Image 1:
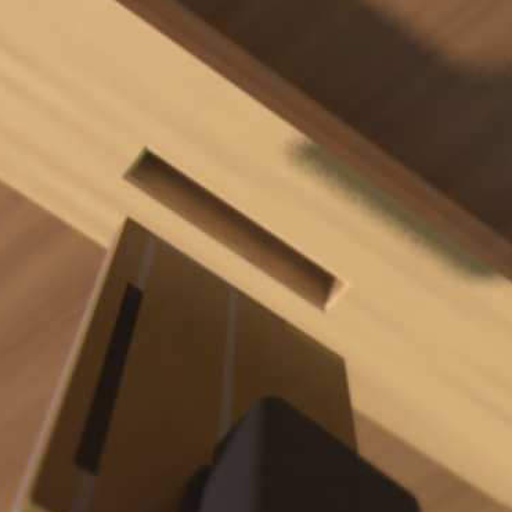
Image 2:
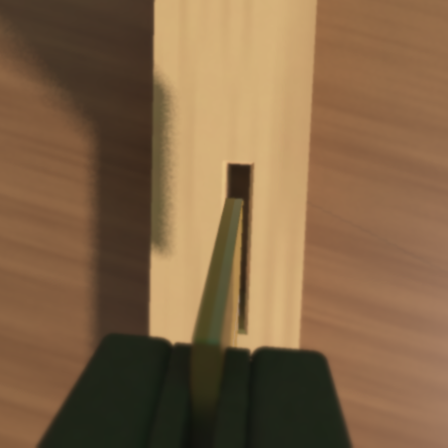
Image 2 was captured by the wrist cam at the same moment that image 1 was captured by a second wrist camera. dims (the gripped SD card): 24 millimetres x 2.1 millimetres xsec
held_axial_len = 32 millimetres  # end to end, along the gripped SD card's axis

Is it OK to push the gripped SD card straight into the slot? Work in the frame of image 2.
Yes. It's lined up and straight, so guide it straight in.
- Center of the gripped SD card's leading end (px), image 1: (232, 296)
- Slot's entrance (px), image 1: (239, 232)
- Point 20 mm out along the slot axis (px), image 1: (232, 347)
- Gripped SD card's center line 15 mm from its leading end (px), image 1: (224, 407)
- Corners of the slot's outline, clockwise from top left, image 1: (147, 150), (346, 285), (325, 308), (128, 176)
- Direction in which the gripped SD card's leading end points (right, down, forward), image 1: [0.02, -0.33, 0.95]
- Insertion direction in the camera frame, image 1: [0.02, -0.33, 0.95]
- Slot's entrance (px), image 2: (235, 249)
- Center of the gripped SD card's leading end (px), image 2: (231, 289)
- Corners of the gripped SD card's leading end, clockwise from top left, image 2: (225, 197), (242, 198), (236, 378), (219, 377)
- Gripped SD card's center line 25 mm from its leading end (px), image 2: (211, 426)
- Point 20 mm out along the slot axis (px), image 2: (224, 319)
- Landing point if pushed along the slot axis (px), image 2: (236, 250)
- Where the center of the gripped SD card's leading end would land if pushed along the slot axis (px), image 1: (236, 232)
